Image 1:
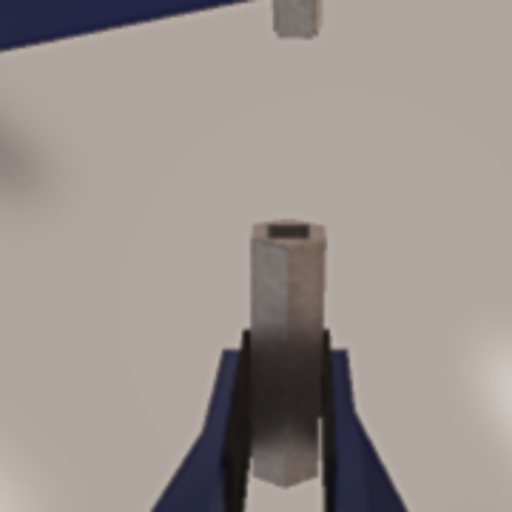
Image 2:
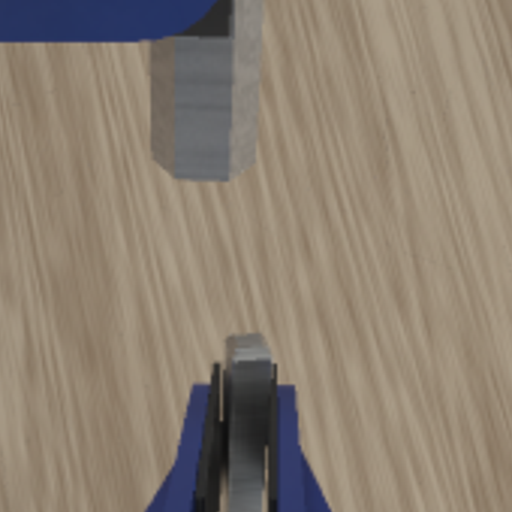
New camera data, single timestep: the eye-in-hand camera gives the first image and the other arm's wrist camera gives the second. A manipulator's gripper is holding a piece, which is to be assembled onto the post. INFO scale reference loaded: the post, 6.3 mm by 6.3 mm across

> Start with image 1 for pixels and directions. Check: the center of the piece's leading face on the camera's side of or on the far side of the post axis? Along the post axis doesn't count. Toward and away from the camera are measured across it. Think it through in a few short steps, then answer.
Image 1: leading end at (288, 231), post at (297, 37)
Image 2: leading end at (203, 163), post at (248, 340)
Let g be the gap along the axis, d the offset away from image 1's camera, and s the offset to the right in image 1
s ≈ -1.5 mm
In image 1 it looks 28.9 mm out along the axis: 0.99 g - 0.12 d = 28.9
In image 2 it looks -7.0 mm across the axis (right is positive): 1.0 d - 0.02 s = -7.0
Solving: g = 28.3 mm, d = -7.0 mm
=> Camera's side
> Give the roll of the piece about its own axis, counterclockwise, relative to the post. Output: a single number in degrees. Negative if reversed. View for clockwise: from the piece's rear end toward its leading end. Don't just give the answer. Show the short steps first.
Across its leading end, its midline runs from (251, 230) to (326, 232)
Matched to the post, that would run from (252, 228) to (325, 235)
So it's rolled about 11° clockwise
=> -11
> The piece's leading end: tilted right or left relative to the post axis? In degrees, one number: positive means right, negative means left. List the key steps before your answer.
Leading end at (288, 231)
30 mm back along its center line: (286, 397)
If it were straight, that would be at (290, 398)
The difference has a component of 3.5 px left
At about 5.87 px/mm, that's 3.5 / 5.87 = 0.6 mm
Its rear end leans asin(0.6 / 30) = 1° that way, so its leading end points right
=> 1
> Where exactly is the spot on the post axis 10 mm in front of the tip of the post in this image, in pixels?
(297, 104)
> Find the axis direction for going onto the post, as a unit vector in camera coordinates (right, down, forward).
[0.02, -0.91, -0.42]
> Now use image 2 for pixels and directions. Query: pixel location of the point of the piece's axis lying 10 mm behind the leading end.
(204, 87)
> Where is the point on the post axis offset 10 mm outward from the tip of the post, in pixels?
(251, 282)
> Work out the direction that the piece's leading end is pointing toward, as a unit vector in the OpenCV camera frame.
[-0.06, 0.81, 0.58]
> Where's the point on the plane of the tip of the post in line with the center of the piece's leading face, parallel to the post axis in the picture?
(201, 344)
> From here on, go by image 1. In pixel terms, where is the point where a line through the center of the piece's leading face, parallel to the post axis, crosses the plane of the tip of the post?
(287, 43)
